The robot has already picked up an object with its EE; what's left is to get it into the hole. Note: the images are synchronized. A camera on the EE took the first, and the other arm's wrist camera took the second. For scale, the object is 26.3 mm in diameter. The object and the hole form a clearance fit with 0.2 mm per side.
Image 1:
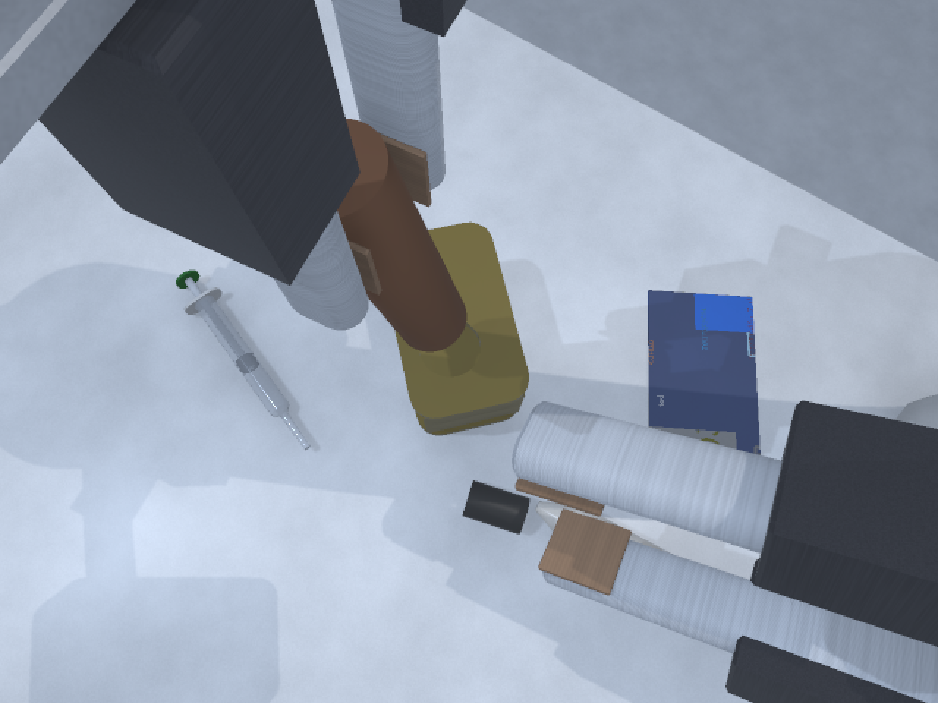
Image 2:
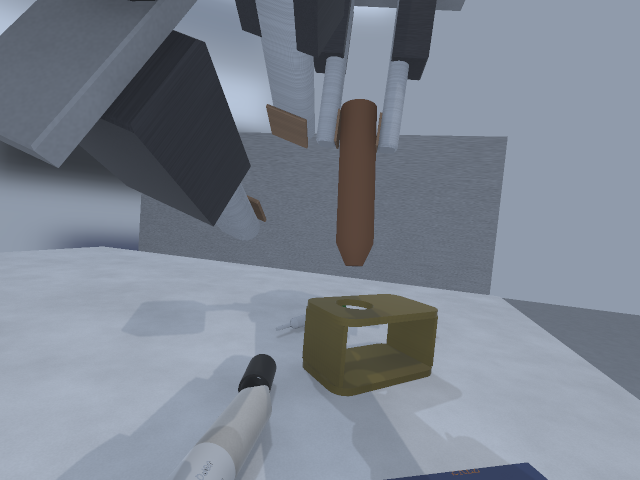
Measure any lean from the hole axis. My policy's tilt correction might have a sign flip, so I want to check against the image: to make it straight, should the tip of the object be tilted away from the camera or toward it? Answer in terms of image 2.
The tip should be tilted away from the camera.

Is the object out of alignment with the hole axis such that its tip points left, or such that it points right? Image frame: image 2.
Right

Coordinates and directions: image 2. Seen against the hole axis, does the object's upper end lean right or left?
Left

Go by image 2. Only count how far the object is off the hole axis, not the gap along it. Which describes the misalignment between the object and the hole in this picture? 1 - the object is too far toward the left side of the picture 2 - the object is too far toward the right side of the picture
1

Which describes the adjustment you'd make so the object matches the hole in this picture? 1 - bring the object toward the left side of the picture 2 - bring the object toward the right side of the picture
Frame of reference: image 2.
2
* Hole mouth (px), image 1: (450, 347)
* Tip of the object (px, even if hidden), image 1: (440, 332)
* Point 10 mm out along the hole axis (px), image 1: (449, 340)
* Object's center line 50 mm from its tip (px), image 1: (407, 281)
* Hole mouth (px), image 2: (354, 303)
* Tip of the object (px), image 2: (353, 265)
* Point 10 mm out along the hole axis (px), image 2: (355, 289)
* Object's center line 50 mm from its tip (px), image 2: (356, 195)
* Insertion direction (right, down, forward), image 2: [-0.08, 0.99, 0.06]
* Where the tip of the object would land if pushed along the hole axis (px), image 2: (350, 302)
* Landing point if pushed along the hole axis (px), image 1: (442, 350)
